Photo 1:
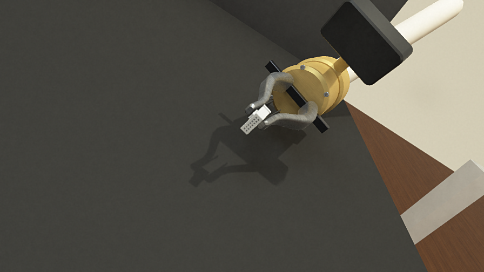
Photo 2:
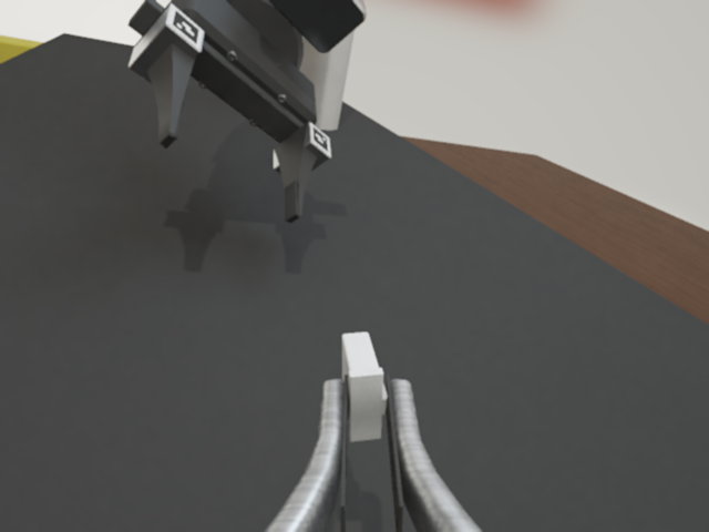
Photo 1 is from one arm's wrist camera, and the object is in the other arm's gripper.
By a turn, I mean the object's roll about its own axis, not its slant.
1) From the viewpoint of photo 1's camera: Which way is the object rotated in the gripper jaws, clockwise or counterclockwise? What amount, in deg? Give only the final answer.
0°
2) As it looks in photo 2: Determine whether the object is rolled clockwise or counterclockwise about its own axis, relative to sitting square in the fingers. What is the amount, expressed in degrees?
0°
